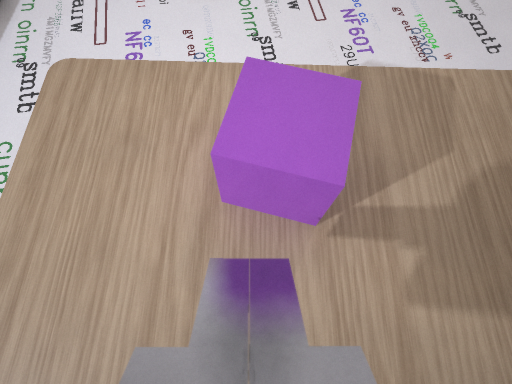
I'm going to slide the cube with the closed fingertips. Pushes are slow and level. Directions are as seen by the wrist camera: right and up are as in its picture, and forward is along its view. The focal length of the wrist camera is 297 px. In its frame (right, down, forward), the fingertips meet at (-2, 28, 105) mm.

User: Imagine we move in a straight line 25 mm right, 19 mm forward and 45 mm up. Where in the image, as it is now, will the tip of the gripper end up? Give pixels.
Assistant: (309, 150)

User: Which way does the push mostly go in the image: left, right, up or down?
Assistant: up

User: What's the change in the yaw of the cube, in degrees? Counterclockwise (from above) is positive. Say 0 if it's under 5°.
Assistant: 18
